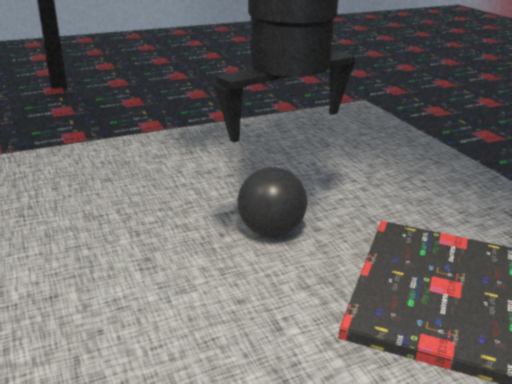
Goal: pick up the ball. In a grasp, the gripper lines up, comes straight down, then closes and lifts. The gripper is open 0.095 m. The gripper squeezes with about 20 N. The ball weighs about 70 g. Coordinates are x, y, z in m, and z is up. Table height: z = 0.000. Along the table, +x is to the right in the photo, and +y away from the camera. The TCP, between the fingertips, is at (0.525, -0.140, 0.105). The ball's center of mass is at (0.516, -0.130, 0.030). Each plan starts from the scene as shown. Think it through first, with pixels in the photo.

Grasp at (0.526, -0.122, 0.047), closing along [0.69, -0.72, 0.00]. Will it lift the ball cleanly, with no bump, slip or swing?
Open fingertips: (246, 162) and (325, 200)
Their height above the table: 0.047 m
Way in: clear.
The fingers overlap it by 0.011 m from their tips.
They meet a corner or a slope.
That's too steep for friction to hold.
Answer: No.

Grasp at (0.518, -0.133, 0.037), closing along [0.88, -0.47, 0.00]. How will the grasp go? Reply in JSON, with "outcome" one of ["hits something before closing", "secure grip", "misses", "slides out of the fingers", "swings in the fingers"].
Open fingertips: (227, 183) and (326, 210)
Their height above the table: 0.037 m
Way in: clear.
The fingers overlap it by 0.023 m from their tips.
Width at the pads: 0.057 m
Once gripped, the pads press on it about 10° from head-on.
Weight: about 70 g
Center of mass: (272, 202), 0.002 m horizontally from the middle of where it's gripped
The pads can hold that.
Answer: {"outcome": "secure grip"}

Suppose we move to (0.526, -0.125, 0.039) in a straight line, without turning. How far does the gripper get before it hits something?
Path of the gripper's tip: (286, 126) to (283, 190)
Height above the table: 0.105 m to 0.039 m
Nothing is in the way.
Answer: All the way

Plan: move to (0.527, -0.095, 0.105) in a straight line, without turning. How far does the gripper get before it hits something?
Path of the gripper's tip: (286, 126) to (286, 106)
Height above the table: 0.105 m to 0.105 m
Nothing is in the way.
Answer: All the way
